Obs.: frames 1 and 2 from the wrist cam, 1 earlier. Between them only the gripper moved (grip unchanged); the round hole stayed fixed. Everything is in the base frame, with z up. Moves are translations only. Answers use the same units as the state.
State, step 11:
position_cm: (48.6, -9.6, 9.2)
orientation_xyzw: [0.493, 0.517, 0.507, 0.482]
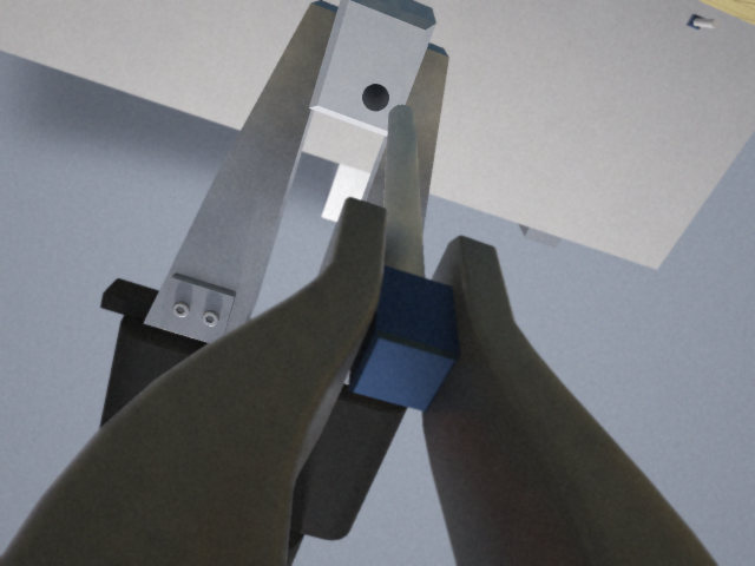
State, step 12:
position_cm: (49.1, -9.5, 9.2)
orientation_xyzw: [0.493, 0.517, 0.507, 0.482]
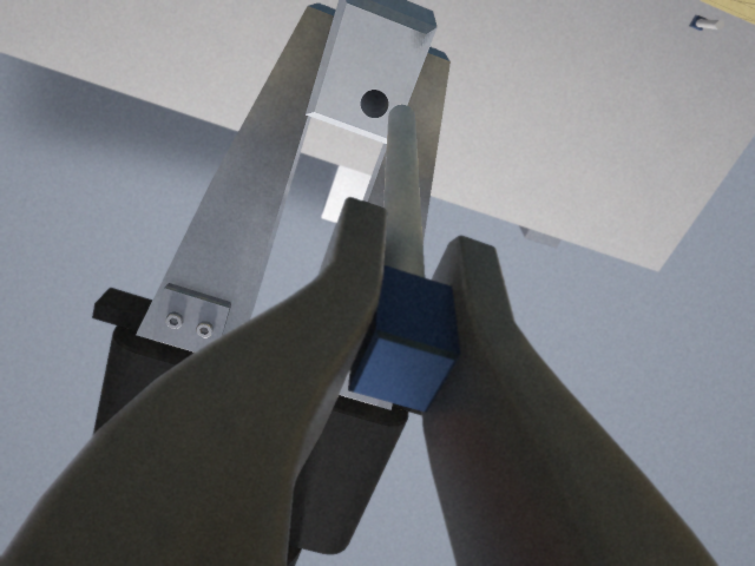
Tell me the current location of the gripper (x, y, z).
(49.1, -9.5, 9.2)
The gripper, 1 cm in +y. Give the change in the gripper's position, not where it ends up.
(0.0, 1.0, 0.0)
